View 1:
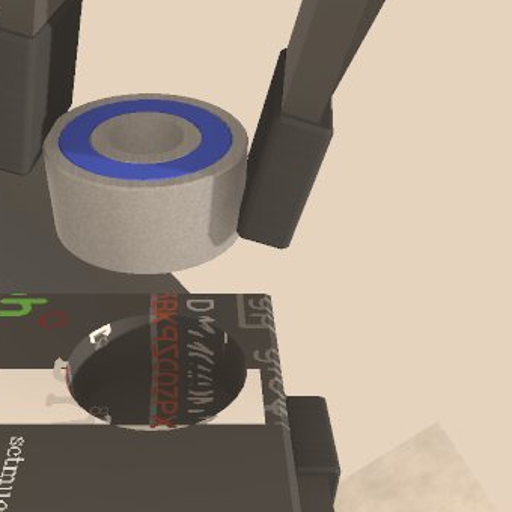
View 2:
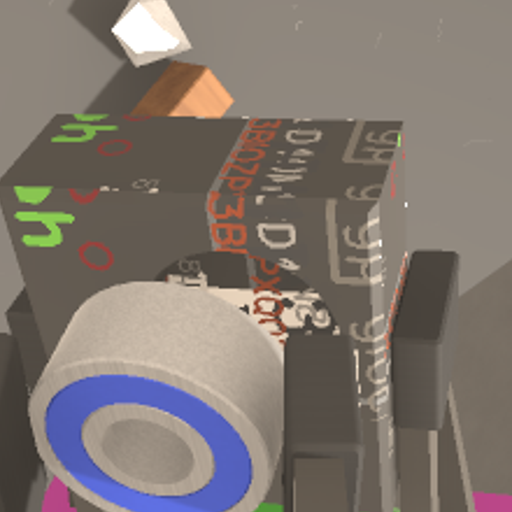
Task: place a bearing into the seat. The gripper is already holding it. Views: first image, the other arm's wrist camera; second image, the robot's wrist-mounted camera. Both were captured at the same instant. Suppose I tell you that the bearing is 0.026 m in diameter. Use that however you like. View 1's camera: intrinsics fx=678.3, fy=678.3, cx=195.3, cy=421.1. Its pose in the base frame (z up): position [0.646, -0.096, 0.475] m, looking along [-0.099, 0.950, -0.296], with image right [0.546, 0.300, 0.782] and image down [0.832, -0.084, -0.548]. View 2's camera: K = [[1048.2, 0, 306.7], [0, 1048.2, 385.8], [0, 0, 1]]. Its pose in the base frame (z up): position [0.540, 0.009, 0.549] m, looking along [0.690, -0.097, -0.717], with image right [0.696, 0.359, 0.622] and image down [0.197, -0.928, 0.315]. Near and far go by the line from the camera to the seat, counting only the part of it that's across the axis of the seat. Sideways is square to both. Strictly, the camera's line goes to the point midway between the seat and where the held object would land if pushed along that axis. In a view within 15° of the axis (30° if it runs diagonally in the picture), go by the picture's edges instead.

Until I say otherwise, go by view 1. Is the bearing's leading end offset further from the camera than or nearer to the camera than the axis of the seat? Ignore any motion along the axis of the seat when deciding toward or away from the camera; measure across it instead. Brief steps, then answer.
View 1: leading end at [149, 218], seat at [156, 366]
View 2: leading end at [179, 373], seat at [240, 339]
Let g be the gap along the axis, d the offset away from view 1's camera, and s the offset to the right in view 1
s ≈ 0.1 mm
In view 1 it looks 20.6 mm out along the axis: 0.77 g + 0.63 d = 20.6
In view 2 it looks 6.1 mm out along the axis: 0.66 g - 0.66 d - 0.36 s = 6.1
Solving: g = 18.9 mm, d = 9.6 mm
=> further
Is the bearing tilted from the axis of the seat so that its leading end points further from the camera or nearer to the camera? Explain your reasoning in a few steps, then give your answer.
If it were straight, the bearing would be seen about 63° from end-on
It's seen about 58° from end-on
Its back end leans 63 - 58 = 5° nearer to the camera, so its leading end points further from the camera
=> further
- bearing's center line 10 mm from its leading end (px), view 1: [146, 148]
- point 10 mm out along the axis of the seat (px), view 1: [153, 310]
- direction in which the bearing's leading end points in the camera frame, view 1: [-0.01, 0.67, 0.75]
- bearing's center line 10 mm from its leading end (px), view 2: [152, 440]
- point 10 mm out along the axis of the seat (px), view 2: [218, 389]
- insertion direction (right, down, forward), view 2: [0.21, -0.64, 0.74]
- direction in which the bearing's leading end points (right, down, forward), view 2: [0.20, -0.70, 0.69]
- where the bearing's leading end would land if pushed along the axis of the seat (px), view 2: [225, 277]
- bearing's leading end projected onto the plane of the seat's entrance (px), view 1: [155, 328]
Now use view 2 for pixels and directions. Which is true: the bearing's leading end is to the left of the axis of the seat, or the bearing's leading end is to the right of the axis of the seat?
left
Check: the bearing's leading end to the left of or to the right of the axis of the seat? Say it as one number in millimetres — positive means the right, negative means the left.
-4.8
